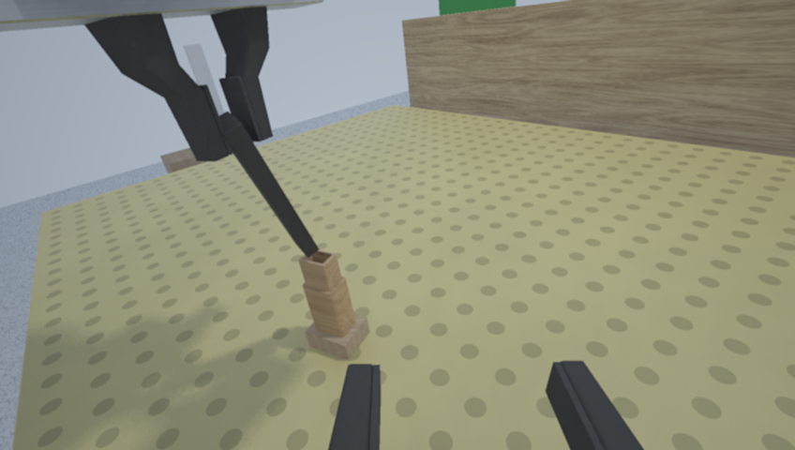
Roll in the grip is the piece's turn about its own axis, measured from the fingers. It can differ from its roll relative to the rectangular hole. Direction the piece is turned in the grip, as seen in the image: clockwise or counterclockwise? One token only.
clockwise
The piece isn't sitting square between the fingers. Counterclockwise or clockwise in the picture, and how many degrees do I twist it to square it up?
Counterclockwise, 25°
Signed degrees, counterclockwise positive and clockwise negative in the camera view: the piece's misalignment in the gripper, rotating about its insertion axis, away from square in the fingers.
-25°
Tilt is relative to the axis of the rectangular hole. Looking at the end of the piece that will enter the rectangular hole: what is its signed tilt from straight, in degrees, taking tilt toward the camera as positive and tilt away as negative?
-18°
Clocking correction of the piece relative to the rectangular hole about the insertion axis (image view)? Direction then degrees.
CCW 26 deg
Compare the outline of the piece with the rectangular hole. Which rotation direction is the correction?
Counterclockwise
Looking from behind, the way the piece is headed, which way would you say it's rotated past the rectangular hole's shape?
Clockwise.
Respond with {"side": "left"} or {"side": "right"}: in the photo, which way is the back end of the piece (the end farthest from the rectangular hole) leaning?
{"side": "left"}
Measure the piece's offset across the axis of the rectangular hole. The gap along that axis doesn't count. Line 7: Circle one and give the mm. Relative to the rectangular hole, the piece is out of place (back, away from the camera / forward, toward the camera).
Forward, toward the camera, 5 mm
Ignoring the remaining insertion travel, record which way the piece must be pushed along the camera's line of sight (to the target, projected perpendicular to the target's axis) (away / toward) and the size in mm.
Away, 5 mm
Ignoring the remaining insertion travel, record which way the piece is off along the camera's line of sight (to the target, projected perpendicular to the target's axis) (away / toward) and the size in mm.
Toward, 5 mm
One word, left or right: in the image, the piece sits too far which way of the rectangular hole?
left
